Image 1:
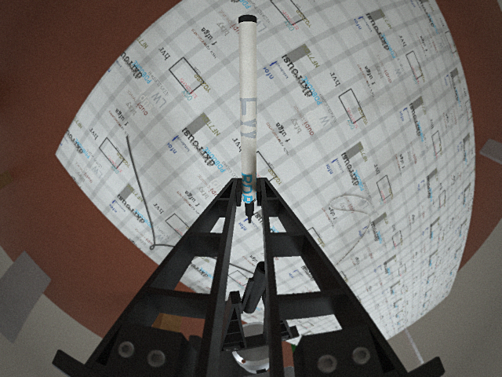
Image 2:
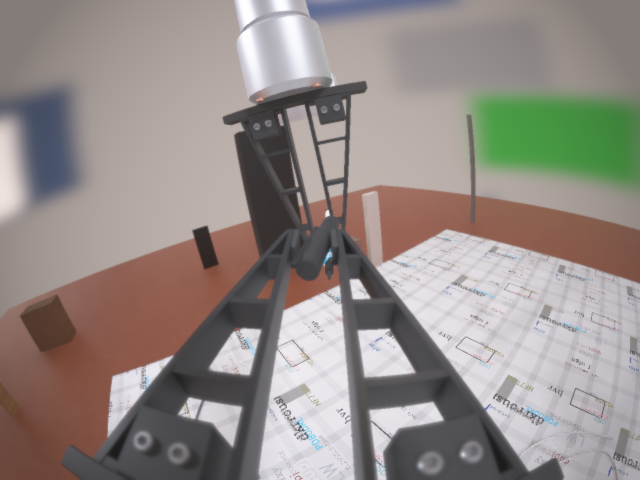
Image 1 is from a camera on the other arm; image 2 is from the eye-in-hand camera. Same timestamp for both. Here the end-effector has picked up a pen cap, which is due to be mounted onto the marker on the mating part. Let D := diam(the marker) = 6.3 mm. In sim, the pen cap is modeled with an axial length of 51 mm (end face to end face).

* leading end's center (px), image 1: (265, 267)
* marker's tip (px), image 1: (249, 222)
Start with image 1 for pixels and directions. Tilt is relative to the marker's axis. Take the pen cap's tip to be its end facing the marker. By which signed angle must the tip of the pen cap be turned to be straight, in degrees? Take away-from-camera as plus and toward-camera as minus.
-2°
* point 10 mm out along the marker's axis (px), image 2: (329, 287)
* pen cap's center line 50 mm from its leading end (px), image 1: (248, 307)
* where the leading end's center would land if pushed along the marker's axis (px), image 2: (331, 222)
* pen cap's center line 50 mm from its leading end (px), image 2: (307, 269)
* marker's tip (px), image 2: (329, 278)
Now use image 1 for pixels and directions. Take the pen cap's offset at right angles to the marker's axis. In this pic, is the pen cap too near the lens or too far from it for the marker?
Too near
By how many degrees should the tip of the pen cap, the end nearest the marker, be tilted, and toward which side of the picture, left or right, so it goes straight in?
11° to the left
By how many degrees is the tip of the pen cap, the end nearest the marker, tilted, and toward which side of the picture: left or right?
11° to the right
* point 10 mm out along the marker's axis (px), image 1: (249, 233)
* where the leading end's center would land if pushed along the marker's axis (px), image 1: (265, 266)
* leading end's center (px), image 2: (331, 223)
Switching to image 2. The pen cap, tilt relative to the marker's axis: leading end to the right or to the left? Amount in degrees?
right, 11°
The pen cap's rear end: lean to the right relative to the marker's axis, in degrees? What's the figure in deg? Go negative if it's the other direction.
-11
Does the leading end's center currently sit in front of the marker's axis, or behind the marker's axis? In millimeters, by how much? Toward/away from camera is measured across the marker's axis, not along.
in front, 39.0 mm
